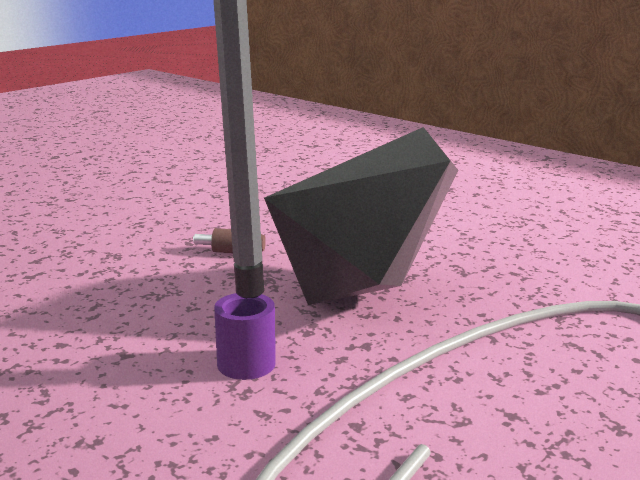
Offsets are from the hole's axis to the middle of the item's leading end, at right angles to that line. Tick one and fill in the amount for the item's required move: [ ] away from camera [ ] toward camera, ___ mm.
Away from camera, 3 mm
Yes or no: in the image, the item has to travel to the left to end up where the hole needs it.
Yes
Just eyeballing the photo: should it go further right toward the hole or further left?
It should go further left.
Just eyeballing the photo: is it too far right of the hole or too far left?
It's too far right.
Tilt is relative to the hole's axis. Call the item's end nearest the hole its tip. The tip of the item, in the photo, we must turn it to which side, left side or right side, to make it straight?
left
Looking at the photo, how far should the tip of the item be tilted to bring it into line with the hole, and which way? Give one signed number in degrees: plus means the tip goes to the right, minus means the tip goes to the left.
-2.0°
